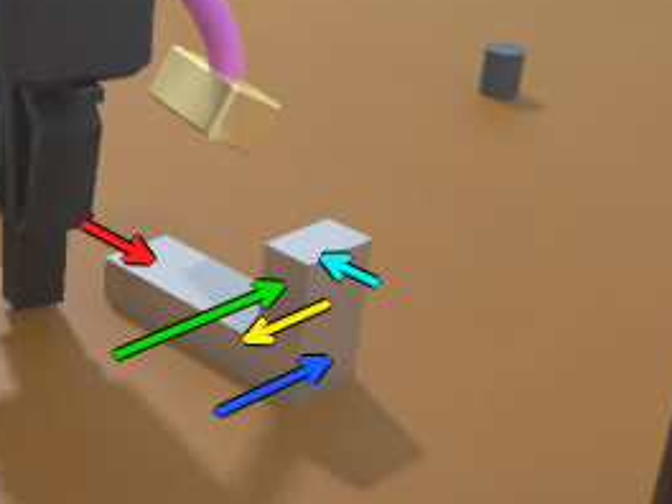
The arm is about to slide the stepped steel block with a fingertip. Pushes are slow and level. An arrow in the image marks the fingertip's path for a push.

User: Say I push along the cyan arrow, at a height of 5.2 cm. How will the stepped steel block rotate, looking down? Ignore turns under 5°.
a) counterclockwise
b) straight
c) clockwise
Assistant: b
